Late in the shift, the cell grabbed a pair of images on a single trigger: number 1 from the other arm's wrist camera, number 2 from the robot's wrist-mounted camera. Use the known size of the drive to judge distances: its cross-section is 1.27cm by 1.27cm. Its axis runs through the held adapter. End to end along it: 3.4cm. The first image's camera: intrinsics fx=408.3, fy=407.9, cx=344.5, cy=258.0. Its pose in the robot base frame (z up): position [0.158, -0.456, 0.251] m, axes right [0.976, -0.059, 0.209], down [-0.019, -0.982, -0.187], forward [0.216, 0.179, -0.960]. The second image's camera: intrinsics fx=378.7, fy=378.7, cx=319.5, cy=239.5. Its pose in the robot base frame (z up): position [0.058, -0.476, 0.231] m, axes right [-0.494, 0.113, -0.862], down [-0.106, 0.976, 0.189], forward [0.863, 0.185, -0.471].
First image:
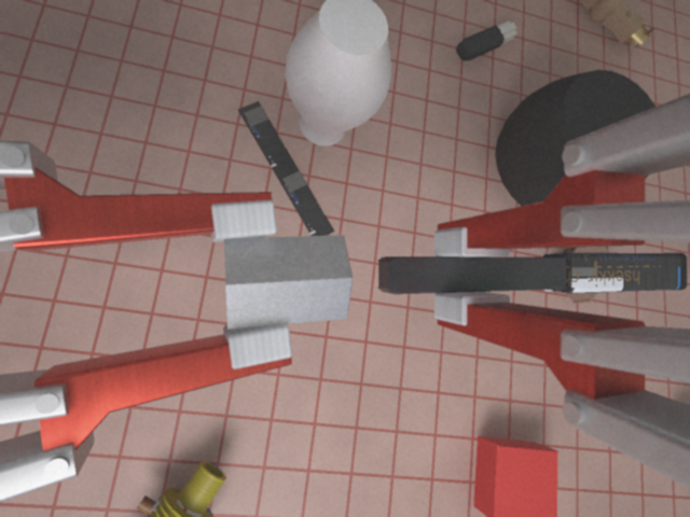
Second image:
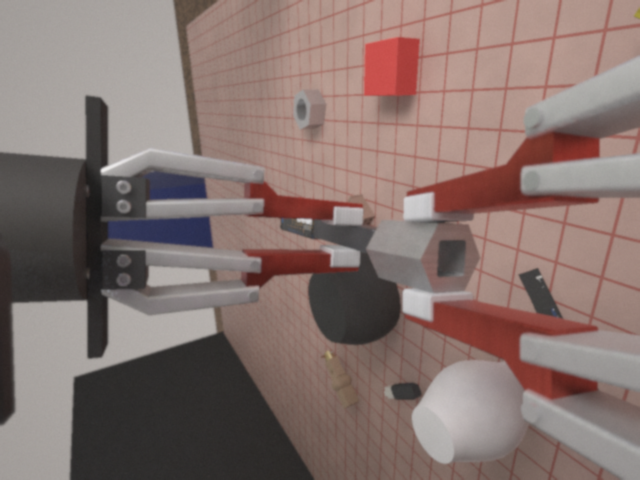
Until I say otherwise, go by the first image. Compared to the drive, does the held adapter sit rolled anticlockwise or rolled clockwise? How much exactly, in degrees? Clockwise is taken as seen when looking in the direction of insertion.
0 degrees

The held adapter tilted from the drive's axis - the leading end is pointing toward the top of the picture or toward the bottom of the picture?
up

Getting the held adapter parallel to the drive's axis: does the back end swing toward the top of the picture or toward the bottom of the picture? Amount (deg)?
up, 2 degrees

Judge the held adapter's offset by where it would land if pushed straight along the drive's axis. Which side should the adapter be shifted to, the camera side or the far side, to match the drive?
The far side, 7.5 mm.

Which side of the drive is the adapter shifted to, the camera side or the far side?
The camera side, 7.5 mm.

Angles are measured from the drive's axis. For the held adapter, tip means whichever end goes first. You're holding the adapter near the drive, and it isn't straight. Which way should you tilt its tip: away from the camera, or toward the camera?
away

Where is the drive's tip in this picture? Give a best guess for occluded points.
[383, 274]

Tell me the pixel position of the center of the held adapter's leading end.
[339, 275]

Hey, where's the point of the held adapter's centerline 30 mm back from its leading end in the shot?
[240, 281]

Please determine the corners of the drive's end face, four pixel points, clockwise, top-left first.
[377, 259], [389, 259], [389, 291], [377, 289]

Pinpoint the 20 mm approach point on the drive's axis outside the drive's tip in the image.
[327, 275]

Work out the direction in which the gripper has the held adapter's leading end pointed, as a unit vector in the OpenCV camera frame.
[0.96, -0.04, 0.28]

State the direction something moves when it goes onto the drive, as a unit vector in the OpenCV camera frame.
[0.95, 0.00, 0.31]

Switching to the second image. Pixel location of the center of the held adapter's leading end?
[393, 248]

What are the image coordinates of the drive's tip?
[384, 242]

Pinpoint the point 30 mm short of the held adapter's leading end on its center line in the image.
[443, 257]

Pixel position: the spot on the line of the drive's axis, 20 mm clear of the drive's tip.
[409, 248]

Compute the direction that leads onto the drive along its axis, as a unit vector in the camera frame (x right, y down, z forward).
[-0.40, -0.12, 0.91]

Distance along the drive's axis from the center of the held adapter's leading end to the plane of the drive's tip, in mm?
18.1 mm

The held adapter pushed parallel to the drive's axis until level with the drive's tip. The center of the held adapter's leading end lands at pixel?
[371, 243]

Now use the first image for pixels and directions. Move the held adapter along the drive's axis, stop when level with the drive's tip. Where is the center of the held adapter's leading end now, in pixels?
[392, 275]

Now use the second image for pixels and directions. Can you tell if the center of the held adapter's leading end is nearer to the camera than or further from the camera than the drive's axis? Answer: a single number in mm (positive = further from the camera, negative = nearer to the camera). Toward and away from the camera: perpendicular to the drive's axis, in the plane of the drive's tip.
-7.3

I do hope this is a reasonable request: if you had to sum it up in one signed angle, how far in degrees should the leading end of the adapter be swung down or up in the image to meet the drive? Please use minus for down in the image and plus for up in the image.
+3°

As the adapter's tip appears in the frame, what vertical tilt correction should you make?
Tip tilted up
